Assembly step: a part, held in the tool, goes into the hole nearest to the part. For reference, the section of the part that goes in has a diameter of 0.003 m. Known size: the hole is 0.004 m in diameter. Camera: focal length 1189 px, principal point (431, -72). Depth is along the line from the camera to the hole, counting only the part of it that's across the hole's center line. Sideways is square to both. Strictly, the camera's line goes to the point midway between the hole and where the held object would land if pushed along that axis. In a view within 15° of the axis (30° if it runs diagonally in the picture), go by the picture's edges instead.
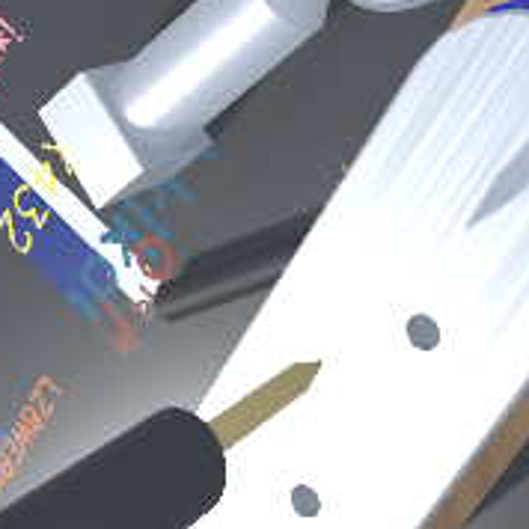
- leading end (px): (320, 362)
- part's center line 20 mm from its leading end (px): (203, 446)
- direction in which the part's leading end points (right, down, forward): [0.41, -0.02, 0.91]
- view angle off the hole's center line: 33.1 deg
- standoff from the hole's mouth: 11.1 mm
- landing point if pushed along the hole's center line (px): (371, 321)
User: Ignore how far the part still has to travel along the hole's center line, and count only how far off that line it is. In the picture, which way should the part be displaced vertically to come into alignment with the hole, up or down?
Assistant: Down
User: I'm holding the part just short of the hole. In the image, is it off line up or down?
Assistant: up
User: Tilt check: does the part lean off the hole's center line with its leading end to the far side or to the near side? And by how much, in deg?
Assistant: 1.7 deg to the far side
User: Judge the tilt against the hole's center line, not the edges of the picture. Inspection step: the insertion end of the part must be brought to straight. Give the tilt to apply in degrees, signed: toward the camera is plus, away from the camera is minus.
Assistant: 1.7°
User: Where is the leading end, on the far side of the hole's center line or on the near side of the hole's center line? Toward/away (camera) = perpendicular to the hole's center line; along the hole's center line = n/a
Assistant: far side
